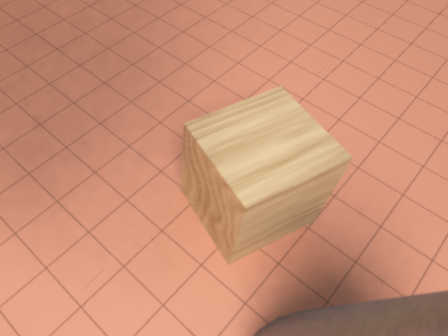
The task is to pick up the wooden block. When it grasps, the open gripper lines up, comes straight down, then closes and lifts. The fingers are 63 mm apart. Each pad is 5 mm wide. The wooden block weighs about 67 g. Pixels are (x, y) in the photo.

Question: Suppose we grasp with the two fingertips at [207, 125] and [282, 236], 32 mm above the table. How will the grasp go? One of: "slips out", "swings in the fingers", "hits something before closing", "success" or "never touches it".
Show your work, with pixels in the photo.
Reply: Way in: clear.
The fingers overlap it by 18 mm from their tips.
Width at the pads: 45 mm
Once gripped, the pads press on it head-on.
Weight: about 67 g
Center of mass: [254, 176], 9 mm horizontally from the middle of where it's gripped
The pads can hold that.
Answer: success
